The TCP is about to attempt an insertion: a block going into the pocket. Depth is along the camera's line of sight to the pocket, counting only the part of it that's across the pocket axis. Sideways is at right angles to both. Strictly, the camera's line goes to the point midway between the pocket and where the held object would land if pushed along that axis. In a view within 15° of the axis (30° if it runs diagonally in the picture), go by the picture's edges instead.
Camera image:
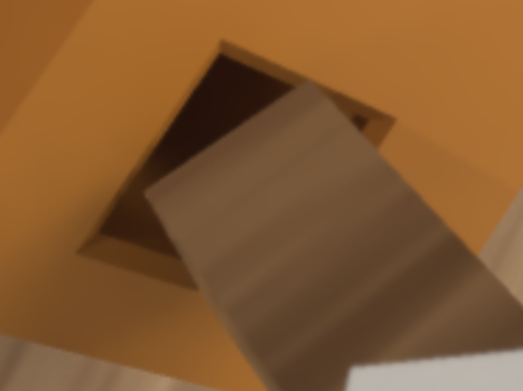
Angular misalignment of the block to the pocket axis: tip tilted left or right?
left
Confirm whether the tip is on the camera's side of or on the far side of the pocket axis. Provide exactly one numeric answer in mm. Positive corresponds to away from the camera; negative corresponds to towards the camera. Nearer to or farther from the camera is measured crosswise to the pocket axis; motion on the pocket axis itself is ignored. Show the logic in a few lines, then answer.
Tip at (254, 186), pocket at (246, 182)
Gap along the axis ≈ 1.4 mm
Pushed straight in, it lands at (248, 178)
Its miss has a component of 1.6 px towards the camera
Scale that way ≈ 9.08 px/mm
Offset = 1.6 / 9.08 = 0.2 mm
So: -0.2
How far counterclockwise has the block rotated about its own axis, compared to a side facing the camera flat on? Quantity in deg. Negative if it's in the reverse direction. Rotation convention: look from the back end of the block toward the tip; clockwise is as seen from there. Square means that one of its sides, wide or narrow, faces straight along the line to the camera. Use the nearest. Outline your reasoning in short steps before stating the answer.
Across its tip, its midline runs from (182, 237) to (322, 138)
Square to the camera, that would run from (187, 244) to (318, 132)
So it's rolled about 8° clockwise
So: -8
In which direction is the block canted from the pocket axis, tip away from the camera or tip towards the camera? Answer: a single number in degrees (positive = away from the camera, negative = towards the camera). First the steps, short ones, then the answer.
If it were straight, the block would be seen about 39° from end-on
It's seen about 46° from end-on
Its back end leans 46 - 39 = 7° away from the camera, so its tip points towards the camera
So: -7
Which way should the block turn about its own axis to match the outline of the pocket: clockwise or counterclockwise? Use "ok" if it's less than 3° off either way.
counterclockwise
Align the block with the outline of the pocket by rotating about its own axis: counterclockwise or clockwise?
counterclockwise
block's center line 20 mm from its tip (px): (373, 336)
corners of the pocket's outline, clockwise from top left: (225, 60), (376, 127), (266, 295), (101, 242)
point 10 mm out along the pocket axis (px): (289, 245)
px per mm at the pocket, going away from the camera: 9.1
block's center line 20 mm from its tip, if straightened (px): (349, 325)
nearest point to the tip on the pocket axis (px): (252, 190)
